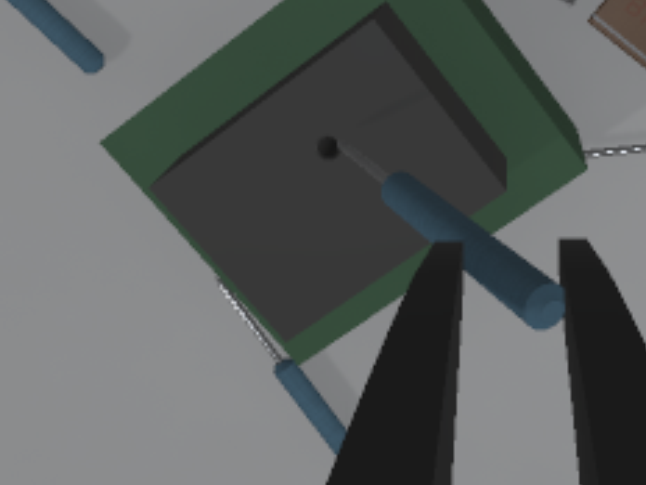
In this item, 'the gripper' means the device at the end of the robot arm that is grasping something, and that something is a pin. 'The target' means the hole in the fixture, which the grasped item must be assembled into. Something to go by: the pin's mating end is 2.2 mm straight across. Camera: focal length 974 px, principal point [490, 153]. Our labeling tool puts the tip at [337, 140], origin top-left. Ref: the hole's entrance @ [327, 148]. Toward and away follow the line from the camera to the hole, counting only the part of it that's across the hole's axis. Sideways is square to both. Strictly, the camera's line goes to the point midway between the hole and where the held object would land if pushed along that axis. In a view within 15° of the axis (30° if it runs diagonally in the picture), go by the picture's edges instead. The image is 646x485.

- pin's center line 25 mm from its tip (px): [378, 173]
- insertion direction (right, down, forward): [0.01, -0.30, 0.95]
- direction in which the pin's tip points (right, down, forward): [-0.46, -0.27, 0.84]
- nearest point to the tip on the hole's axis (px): [326, 151]
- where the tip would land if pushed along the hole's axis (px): [339, 137]
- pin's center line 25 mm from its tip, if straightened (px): [317, 177]

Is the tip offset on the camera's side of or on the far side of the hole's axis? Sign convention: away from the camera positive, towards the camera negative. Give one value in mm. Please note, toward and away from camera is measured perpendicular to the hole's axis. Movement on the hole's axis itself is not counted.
-4

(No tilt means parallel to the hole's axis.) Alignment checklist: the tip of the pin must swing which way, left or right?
right

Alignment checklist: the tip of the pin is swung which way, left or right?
left
